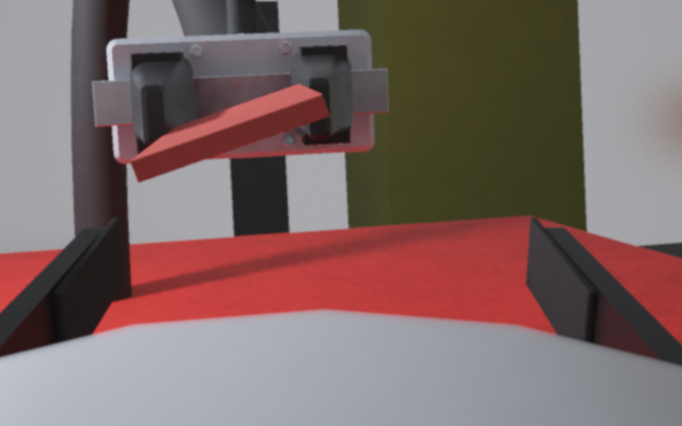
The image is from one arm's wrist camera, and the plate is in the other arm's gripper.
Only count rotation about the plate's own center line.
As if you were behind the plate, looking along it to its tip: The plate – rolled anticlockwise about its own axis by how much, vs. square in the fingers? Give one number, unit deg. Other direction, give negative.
-17
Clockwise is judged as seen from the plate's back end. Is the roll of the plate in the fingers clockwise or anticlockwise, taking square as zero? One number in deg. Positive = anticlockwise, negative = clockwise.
-17
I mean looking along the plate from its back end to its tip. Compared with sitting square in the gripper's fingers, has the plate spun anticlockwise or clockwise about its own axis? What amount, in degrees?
17° clockwise
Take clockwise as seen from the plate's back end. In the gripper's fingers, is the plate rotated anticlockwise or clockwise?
clockwise
